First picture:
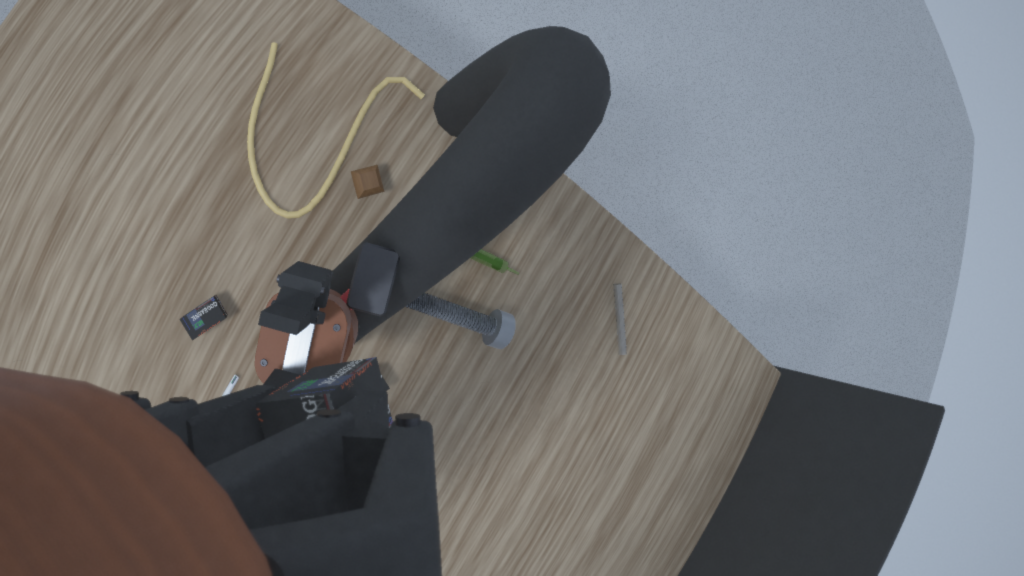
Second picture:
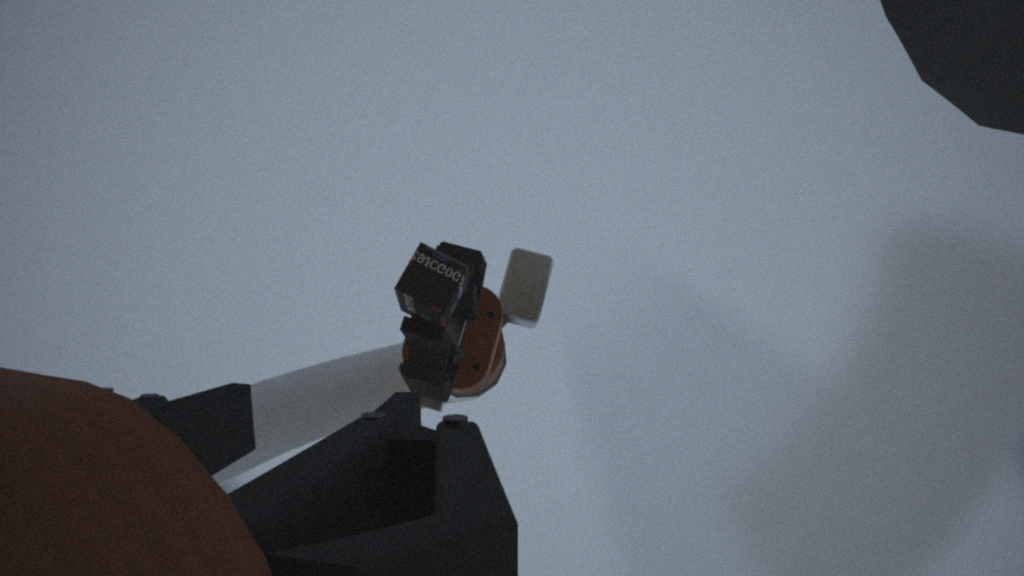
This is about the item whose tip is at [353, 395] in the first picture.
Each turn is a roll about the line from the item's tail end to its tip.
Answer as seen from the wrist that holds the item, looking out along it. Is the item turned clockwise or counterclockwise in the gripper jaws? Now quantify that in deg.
Counterclockwise, 11°
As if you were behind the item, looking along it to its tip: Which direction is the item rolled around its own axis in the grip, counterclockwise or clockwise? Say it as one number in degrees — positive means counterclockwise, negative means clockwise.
11
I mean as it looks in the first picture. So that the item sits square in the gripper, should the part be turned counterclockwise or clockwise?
Clockwise
